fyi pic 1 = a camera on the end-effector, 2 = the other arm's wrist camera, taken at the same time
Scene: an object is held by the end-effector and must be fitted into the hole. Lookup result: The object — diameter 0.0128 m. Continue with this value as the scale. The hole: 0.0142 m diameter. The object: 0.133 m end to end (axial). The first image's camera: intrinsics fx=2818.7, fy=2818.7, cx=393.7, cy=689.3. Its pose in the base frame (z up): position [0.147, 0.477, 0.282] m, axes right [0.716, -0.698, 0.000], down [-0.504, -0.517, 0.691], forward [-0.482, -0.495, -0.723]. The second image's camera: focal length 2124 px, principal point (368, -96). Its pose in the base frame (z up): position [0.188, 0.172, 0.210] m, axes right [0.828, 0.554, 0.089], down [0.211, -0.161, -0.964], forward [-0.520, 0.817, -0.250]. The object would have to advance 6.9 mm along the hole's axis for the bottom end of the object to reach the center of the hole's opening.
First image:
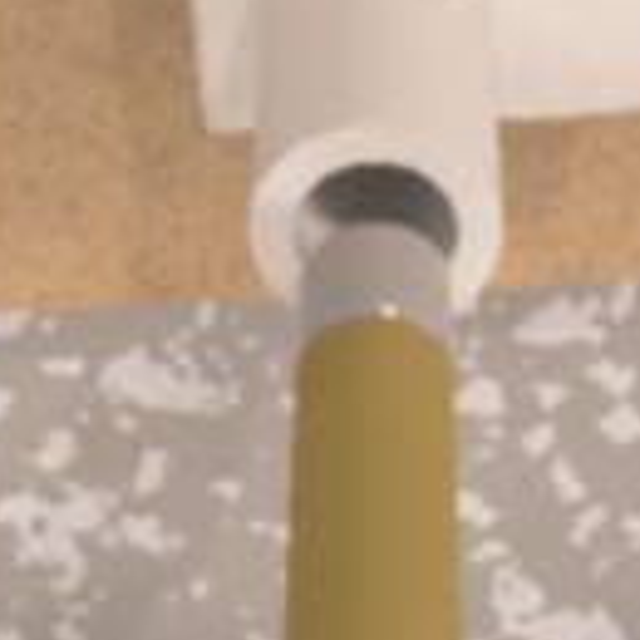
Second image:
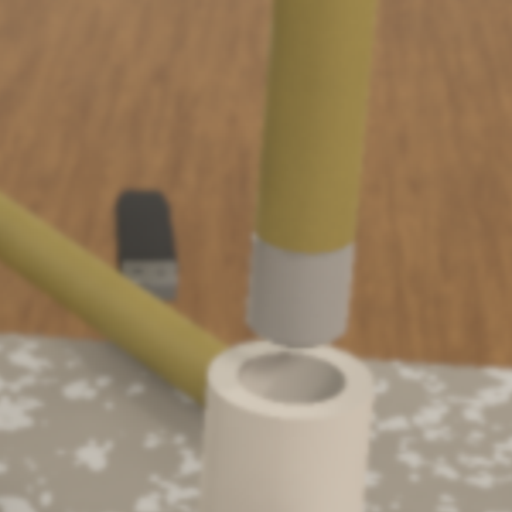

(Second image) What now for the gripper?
It's lined up and straight, so slide it straight in.
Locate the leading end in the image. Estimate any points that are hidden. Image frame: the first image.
(375, 280)
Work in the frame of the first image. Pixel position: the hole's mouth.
(375, 233)
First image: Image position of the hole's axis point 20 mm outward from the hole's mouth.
(374, 377)
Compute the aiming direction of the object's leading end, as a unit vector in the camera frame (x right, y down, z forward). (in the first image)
[0.00, -0.69, 0.72]
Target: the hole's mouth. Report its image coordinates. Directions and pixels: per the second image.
(291, 377)
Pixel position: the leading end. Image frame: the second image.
(295, 329)
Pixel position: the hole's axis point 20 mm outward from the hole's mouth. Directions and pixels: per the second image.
(304, 233)
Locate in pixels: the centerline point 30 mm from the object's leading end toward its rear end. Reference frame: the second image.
(315, 108)
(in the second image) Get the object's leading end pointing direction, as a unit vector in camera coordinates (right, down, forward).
[-0.09, 0.96, 0.25]
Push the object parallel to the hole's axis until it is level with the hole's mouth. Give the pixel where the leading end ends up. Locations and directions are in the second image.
(291, 377)
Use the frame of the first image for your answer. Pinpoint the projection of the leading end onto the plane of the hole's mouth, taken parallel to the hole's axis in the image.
(375, 233)
